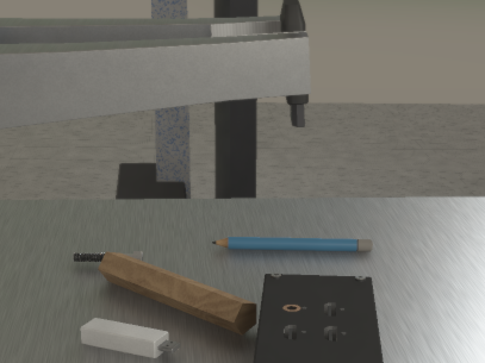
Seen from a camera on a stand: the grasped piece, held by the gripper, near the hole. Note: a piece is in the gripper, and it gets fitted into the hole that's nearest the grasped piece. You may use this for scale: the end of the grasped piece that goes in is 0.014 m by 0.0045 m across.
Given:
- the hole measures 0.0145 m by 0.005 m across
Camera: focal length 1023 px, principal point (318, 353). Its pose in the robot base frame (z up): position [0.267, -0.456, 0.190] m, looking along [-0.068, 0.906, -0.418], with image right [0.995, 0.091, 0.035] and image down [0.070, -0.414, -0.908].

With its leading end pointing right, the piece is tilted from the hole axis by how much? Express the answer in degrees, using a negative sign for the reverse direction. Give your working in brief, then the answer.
Leading end at (297, 122)
30 mm back along its center line: (293, 38)
If it were straight, that would be at (299, 37)
The difference has a component of 6.4 px left
At about 2.84 px/mm, that's 6.4 / 2.84 = 2.3 mm
Its rear end leans asin(2.3 / 30) = 4° that way, so its leading end points right
So: 4

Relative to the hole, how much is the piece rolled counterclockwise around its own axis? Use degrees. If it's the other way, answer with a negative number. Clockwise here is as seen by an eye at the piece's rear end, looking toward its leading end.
5

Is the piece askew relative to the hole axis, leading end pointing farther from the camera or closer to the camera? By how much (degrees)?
4° farther

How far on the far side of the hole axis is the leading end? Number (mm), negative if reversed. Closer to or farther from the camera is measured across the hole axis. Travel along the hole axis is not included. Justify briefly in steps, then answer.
Leading end at (297, 122), hole at (290, 332)
Gap along the axis ≈ 85.4 mm
Pushed straight in, it lands at (291, 335)
Its miss has a component of 3.5 px closer to the camera
Scale that way ≈ 1.0 px/mm
Offset = 3.5 / 1.0 = 3.5 mm
So: -3.5

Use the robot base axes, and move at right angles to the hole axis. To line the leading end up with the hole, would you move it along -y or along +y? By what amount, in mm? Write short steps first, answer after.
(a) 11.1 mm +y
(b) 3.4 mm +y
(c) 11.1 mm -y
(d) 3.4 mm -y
Move right ≈ -0.6 mm, along [0.99, 0.10, 0.00]
Move farther from the camera ≈ 3.5 mm, along [-0.10, 0.99, 0.00]
y: -0.6 × 0.1 + 3.5 × 0.99 = 3.4 mm
So: b

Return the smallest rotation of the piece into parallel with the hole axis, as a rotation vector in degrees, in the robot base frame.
[-4, 4, 0]

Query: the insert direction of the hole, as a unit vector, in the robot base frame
[0.00, 0.00, -1.00]

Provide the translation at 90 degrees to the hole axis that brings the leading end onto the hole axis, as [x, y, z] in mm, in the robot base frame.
[-0.9, 3.5, 0.0]

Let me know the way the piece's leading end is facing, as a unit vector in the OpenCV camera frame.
[0.04, 0.88, 0.48]
